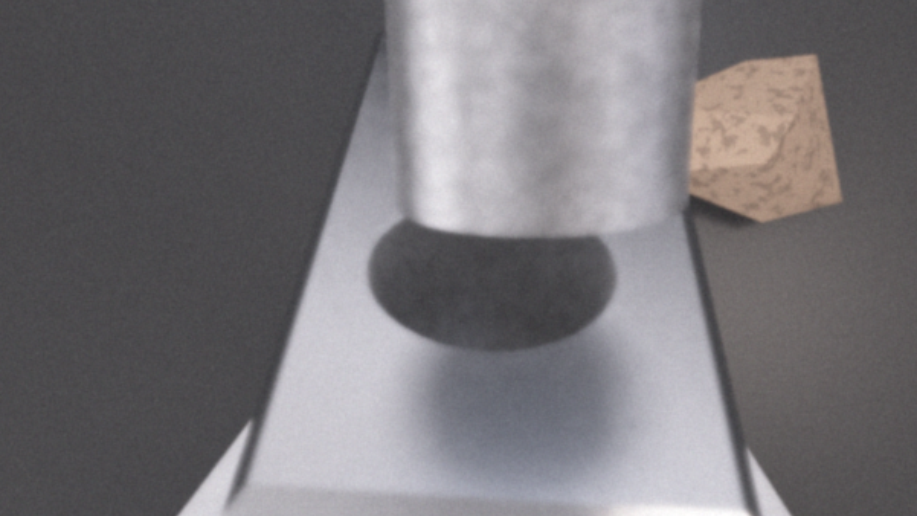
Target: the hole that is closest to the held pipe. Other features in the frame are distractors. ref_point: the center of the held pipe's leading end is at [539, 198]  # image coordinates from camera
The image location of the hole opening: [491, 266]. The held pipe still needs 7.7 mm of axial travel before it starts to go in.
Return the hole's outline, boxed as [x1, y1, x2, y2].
[366, 198, 616, 351]

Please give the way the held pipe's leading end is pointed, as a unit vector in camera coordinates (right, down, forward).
[0.04, 0.94, 0.35]

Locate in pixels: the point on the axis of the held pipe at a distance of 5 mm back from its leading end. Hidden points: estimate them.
[539, 100]

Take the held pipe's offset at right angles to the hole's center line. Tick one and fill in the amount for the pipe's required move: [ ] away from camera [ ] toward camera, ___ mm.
Away from camera, 4.0 mm

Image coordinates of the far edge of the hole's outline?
[496, 198]

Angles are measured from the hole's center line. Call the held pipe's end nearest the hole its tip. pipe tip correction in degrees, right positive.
-3

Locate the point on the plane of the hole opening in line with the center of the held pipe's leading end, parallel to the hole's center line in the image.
[530, 311]

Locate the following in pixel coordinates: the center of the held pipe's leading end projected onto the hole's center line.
[495, 156]

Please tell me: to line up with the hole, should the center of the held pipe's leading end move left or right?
Left

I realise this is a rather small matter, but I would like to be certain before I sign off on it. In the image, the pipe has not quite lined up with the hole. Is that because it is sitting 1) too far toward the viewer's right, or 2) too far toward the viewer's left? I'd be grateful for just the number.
1

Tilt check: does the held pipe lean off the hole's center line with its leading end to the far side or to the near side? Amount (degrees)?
20° to the near side

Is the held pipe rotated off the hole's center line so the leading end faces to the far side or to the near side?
Near side

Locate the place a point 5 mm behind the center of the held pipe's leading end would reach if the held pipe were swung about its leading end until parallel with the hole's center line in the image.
[545, 111]

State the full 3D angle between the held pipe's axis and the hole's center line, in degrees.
21
